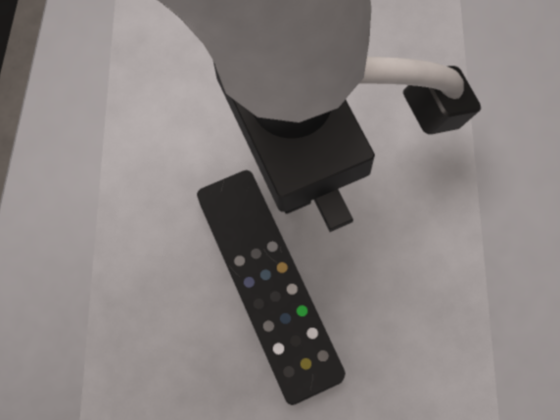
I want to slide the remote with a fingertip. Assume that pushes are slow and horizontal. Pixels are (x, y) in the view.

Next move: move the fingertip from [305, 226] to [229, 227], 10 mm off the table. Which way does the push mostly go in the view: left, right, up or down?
left

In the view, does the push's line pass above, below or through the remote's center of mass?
Above it

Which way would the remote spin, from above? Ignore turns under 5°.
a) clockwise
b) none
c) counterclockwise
c
